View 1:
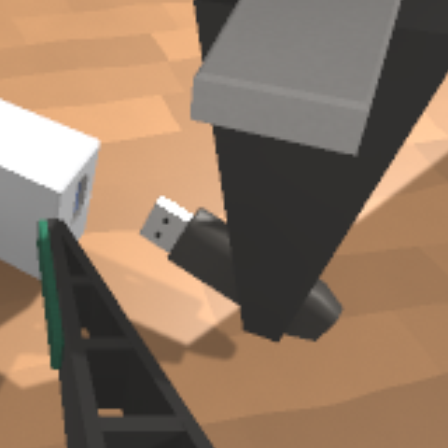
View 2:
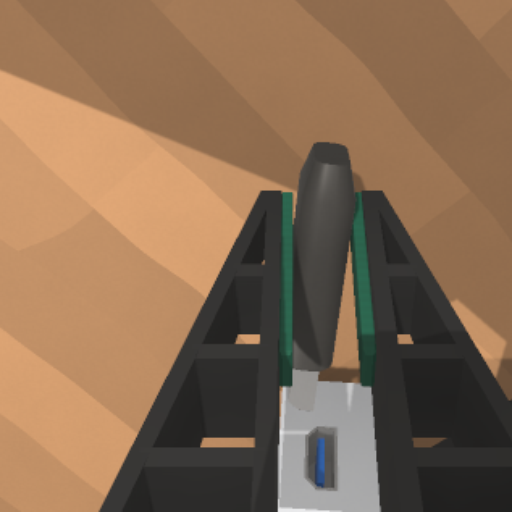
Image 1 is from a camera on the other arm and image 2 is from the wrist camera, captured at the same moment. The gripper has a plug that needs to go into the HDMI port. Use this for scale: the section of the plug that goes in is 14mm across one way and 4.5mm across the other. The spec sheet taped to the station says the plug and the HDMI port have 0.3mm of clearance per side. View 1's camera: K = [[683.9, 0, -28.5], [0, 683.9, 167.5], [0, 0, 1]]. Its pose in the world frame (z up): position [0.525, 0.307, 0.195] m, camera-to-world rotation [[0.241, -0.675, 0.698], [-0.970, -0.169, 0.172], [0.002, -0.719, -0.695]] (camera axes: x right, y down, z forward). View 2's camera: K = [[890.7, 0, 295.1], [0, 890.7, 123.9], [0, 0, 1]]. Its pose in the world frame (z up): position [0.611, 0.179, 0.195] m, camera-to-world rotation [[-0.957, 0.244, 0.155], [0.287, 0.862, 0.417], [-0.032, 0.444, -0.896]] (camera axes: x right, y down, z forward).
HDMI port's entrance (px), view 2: (321, 457)
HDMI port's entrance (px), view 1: (80, 197)

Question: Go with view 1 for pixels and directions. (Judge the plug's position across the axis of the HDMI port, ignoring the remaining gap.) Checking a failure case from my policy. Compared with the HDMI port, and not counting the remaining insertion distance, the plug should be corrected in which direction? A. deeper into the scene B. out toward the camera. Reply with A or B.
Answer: B
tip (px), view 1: (151, 212)

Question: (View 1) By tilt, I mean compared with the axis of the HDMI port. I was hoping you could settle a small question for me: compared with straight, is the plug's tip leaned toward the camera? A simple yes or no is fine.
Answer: Yes

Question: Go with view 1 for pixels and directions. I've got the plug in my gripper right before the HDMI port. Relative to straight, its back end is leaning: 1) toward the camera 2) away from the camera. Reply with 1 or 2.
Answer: 2
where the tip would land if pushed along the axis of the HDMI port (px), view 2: (294, 455)

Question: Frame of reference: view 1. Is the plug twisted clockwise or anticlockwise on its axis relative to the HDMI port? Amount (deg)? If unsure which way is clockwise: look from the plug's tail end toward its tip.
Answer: 2.1° anticlockwise
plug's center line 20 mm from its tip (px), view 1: (223, 258)
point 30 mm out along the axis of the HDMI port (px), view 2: (332, 335)

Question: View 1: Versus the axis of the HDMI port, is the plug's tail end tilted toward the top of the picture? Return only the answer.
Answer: no
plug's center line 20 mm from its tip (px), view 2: (312, 292)
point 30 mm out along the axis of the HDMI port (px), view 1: (192, 248)
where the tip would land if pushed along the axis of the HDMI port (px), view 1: (89, 185)
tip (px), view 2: (299, 388)
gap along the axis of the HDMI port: 17 mm
